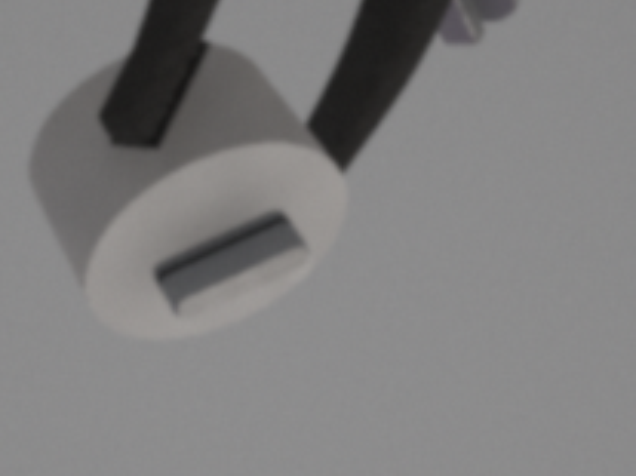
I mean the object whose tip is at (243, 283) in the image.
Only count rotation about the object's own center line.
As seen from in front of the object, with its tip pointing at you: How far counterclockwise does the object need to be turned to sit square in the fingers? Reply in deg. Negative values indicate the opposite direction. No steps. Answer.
+19
